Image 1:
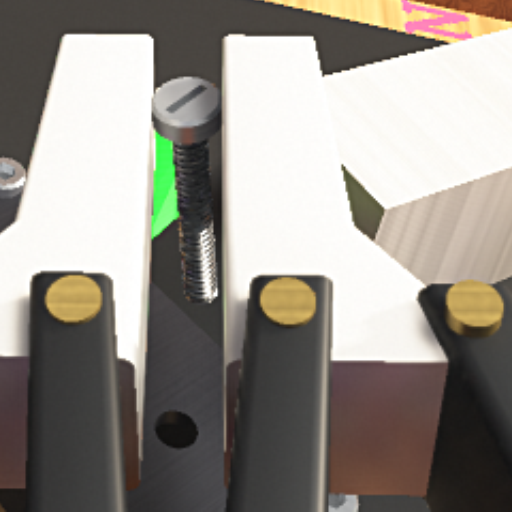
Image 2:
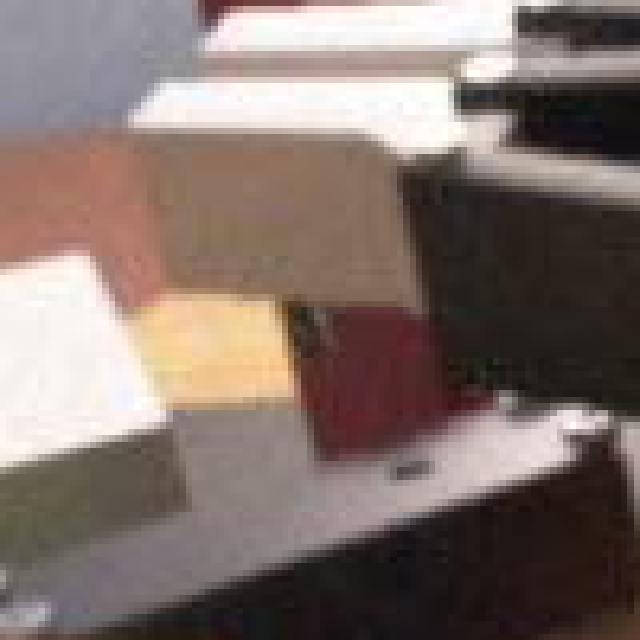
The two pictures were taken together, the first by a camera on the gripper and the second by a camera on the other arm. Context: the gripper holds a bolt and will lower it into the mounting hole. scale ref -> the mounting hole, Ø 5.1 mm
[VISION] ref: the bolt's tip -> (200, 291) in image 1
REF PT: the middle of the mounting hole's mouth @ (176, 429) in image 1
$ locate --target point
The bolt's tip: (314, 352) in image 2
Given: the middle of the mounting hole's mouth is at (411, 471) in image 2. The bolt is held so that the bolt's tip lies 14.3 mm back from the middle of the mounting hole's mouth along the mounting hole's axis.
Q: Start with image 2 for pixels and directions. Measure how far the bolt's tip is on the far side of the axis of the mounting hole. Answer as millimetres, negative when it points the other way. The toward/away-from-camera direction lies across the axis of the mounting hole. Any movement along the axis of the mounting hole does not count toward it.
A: +3.3

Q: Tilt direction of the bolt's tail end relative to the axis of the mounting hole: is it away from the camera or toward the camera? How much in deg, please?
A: toward, 15°

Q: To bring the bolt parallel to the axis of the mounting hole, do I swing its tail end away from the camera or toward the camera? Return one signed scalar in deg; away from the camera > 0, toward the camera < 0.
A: +15
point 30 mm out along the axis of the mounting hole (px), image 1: (231, 237)
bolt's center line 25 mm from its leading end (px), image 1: (188, 129)
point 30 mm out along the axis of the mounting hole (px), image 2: (344, 202)
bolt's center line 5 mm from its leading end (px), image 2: (301, 312)
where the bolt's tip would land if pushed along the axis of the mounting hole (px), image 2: (347, 478)
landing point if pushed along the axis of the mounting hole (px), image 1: (176, 377)

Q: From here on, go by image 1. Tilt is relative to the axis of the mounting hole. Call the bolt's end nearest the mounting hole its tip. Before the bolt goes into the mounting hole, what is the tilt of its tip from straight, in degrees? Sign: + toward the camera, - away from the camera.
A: -7°

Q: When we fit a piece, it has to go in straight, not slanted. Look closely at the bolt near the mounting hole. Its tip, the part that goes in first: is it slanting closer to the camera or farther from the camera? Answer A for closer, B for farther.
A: B

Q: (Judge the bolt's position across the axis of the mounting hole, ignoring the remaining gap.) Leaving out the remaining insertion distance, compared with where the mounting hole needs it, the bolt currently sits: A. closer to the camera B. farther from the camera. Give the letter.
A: B
